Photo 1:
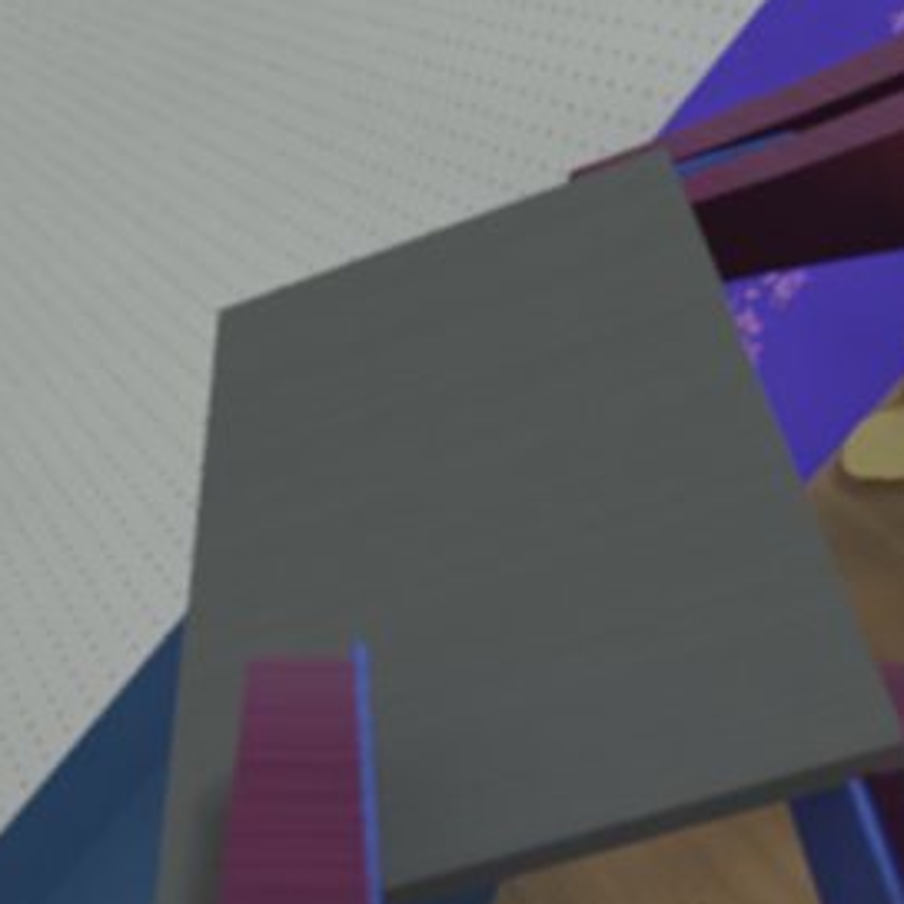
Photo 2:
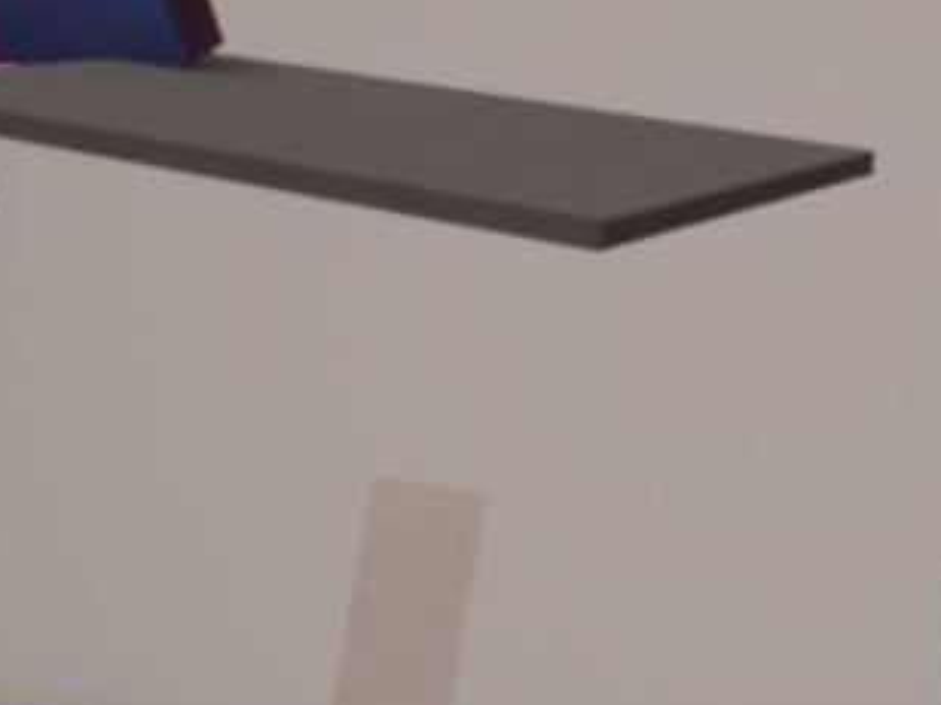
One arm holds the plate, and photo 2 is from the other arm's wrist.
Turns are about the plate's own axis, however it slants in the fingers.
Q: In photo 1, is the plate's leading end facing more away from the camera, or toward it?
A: away

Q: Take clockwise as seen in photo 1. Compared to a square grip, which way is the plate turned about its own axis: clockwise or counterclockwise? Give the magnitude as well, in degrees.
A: counterclockwise, 23 degrees

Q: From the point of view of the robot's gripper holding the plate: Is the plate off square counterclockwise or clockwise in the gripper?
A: counterclockwise

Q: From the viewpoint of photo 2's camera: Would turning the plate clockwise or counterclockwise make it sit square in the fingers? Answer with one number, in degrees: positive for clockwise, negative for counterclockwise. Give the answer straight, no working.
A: -23

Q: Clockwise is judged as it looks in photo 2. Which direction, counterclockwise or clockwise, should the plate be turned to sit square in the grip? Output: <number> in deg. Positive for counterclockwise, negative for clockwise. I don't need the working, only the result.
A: 23
